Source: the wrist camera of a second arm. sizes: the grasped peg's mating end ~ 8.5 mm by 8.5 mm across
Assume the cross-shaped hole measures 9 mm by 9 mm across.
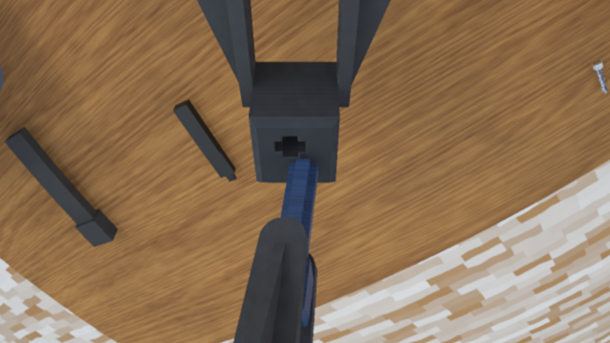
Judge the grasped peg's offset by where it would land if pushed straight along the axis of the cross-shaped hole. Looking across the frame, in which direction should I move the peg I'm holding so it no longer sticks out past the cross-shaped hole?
To the left.
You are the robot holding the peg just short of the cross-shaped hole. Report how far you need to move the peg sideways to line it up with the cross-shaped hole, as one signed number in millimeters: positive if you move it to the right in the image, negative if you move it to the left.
-4.2 mm
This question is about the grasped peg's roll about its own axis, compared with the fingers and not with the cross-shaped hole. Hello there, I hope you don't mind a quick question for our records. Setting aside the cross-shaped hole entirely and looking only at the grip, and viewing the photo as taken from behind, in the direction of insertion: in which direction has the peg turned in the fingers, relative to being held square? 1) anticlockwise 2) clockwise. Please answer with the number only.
2
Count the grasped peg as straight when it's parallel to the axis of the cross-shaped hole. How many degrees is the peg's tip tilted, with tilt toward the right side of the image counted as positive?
6.0°
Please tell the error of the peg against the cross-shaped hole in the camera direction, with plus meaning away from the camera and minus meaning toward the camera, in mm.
+6.6 mm
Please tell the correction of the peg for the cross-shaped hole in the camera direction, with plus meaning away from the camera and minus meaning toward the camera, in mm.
-6.6 mm
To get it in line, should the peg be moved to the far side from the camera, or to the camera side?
To the camera side, 6.6 mm.
